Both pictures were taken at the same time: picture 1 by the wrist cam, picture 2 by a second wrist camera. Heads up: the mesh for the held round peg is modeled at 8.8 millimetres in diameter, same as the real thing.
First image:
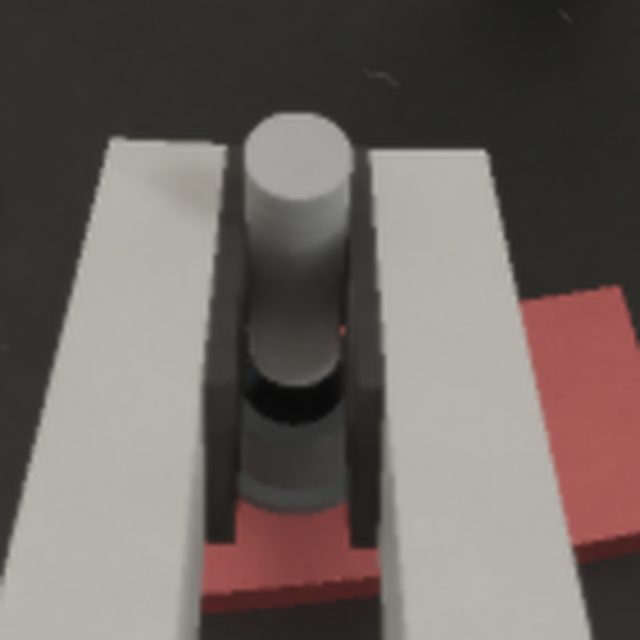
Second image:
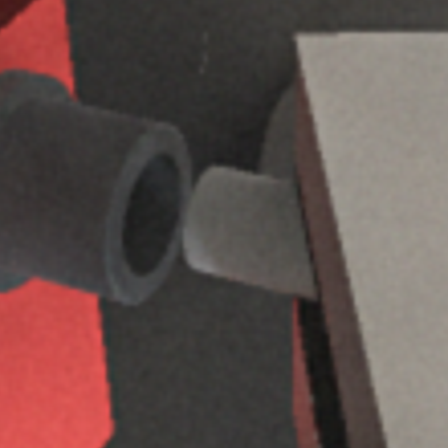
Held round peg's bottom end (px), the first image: (294, 348)
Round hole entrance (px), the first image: (293, 380)
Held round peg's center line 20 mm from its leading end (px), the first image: (296, 257)
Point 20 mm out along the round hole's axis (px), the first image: (295, 295)
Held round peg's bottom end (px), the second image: (207, 217)
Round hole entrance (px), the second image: (153, 214)
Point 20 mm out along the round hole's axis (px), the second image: (368, 268)
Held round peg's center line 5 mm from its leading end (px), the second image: (259, 230)
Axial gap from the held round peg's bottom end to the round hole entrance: 4 mm
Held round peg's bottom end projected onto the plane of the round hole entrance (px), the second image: (162, 206)
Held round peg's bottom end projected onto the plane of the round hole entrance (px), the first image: (294, 365)
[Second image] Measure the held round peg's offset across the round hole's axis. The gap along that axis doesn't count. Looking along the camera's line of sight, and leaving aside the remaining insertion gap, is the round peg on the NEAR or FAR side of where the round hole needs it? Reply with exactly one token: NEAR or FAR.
FAR
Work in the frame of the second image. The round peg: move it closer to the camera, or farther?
Closer
